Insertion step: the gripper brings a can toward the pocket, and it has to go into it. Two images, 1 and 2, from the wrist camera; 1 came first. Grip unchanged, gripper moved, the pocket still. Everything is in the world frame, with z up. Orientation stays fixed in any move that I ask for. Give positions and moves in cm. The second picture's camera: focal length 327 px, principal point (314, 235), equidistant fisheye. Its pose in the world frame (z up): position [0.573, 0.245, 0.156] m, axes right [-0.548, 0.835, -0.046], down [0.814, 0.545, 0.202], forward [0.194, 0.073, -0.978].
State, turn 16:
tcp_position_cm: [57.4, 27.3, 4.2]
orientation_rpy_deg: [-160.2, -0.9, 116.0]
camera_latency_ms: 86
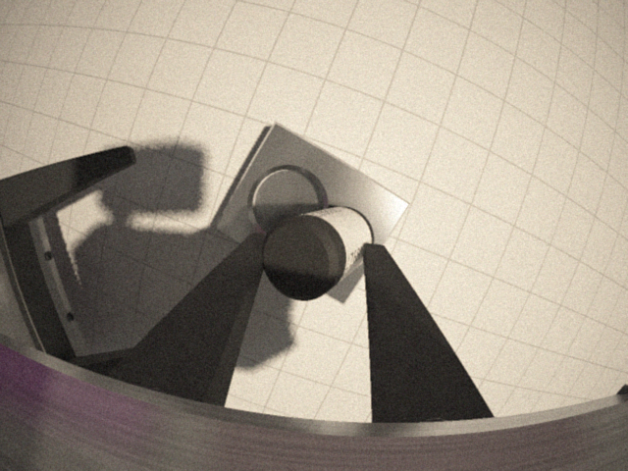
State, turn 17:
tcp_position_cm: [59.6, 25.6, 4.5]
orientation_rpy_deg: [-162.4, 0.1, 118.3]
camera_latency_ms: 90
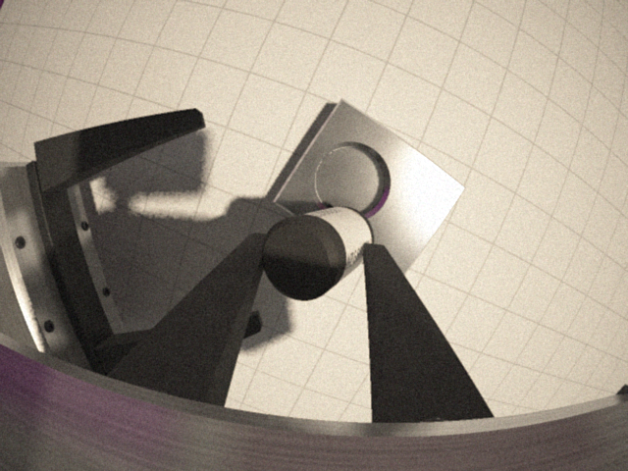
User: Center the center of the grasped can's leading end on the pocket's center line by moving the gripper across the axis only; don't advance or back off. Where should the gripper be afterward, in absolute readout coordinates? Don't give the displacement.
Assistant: [57.6, 24.6, 4.5]
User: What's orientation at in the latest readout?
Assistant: [-162.4, 0.1, 118.3]
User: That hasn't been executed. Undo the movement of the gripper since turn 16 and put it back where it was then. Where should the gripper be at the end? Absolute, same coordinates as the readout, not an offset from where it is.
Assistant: [57.4, 27.3, 4.2]
